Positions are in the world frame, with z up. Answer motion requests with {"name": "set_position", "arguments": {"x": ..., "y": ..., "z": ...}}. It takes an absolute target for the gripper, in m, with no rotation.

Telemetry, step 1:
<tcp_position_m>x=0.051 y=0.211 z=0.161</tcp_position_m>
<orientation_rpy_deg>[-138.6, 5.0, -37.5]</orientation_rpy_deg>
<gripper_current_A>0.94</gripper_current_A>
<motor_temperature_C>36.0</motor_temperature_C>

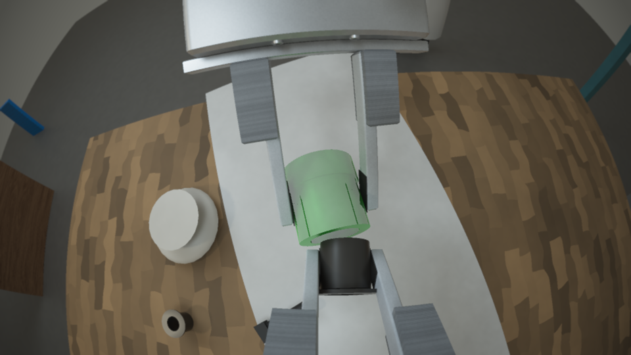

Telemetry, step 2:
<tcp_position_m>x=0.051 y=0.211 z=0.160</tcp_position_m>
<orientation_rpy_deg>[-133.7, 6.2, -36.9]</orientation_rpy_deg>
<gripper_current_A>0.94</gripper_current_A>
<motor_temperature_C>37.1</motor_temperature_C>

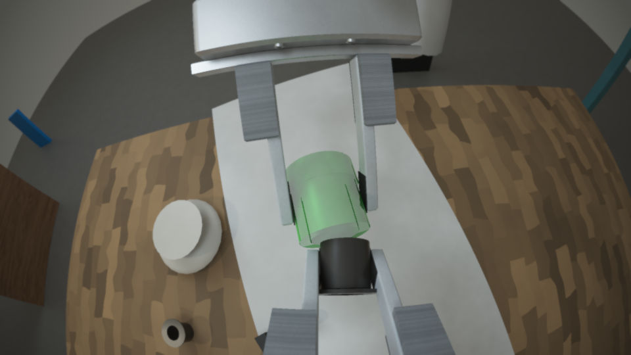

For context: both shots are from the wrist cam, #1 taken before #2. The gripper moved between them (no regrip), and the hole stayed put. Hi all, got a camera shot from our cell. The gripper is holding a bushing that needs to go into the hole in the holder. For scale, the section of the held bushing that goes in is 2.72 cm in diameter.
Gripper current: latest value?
0.94 A
